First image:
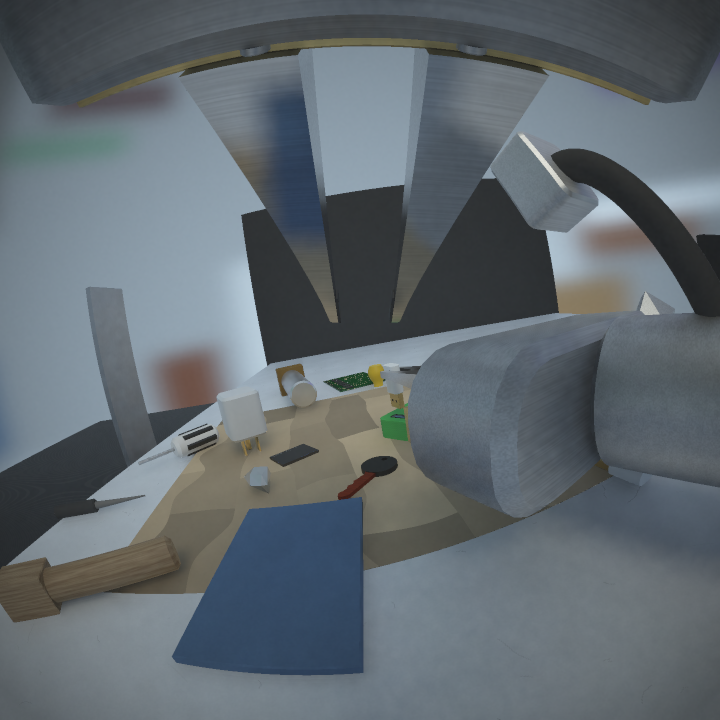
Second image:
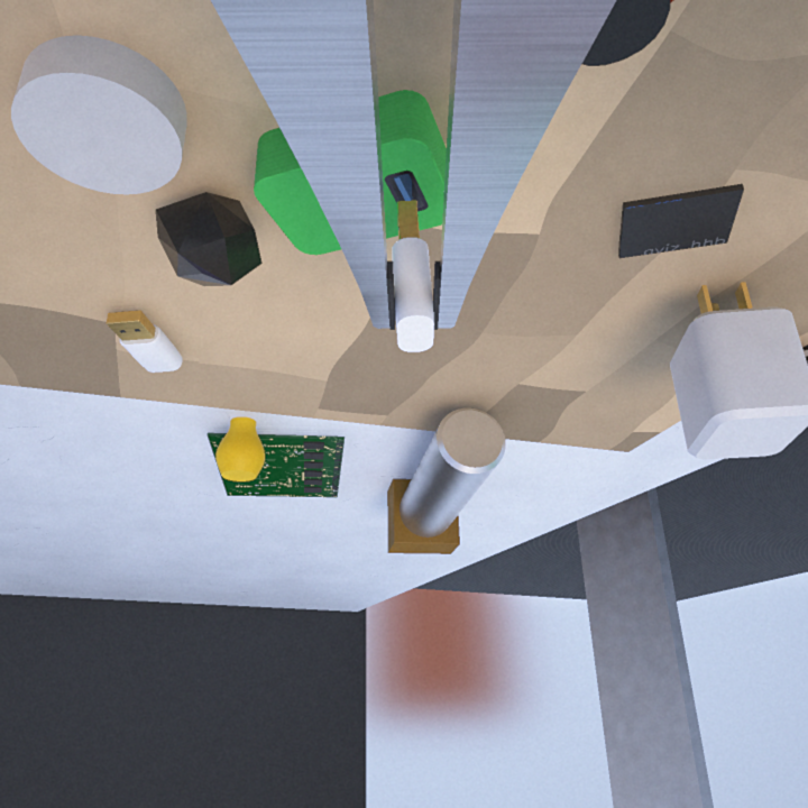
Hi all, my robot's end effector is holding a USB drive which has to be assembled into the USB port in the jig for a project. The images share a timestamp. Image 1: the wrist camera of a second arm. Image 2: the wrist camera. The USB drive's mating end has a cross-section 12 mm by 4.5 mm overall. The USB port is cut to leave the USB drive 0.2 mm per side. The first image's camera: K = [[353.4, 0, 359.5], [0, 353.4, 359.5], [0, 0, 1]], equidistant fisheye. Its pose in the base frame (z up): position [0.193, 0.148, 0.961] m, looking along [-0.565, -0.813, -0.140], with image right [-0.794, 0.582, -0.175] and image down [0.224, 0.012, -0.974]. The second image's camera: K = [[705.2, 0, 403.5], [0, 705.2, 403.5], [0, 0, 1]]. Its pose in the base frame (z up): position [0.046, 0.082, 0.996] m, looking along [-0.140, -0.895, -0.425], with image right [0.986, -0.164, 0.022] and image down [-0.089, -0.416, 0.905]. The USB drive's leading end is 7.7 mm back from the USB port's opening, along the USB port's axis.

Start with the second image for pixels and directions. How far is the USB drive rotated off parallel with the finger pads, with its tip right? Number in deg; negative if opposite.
-3

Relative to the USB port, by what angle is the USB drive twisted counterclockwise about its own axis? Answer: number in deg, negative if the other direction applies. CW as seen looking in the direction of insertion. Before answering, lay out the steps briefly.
Across its tip, its midline runs from (397, 218) to (416, 217)
Matched to the USB port, that would run from (398, 220) to (416, 215)
So it's rolled about 19° clockwise
Answer: -19

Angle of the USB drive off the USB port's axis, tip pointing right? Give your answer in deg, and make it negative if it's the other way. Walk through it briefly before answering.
Tip at (407, 217)
30 mm back along its center line: (414, 322)
If it were straight, that would be at (410, 325)
The difference has a component of 4.5 px right
At about 4.53 px/mm, that's 4.5 / 4.53 = 1.0 mm
Its rear end leans asin(1.0 / 30) = 2° that way, so its tip points left
Answer: -2

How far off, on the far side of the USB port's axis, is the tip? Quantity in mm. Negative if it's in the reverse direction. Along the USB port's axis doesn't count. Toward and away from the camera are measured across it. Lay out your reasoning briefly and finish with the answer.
The second image: tip at (407, 217), USB port at (406, 192)
The first image: tip at (398, 406), USB port at (399, 416)
Let g be the gap along the axis, d the offset away from the second image's camera, and s the offset to the right in the second image
s ≈ -0.1 mm
In the second image it looks 5.7 mm out along the axis: 0.75 g + 0.67 d = 5.7
In the first image it looks 7.3 mm out along the axis: 0.95 g + 0.27 d - 0.16 s = 7.3
Solving: g = 7.7 mm, d = -0.1 mm
Answer: -0.1
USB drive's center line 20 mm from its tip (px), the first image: (393, 381)
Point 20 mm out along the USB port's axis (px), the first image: (395, 391)
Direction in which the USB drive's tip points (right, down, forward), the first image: [0.19, 0.96, 0.19]
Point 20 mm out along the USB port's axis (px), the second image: (409, 260)
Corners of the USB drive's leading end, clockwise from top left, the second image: (397, 200), (416, 199), (416, 234), (398, 235)
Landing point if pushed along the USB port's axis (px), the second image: (406, 192)
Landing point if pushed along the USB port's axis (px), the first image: (399, 416)
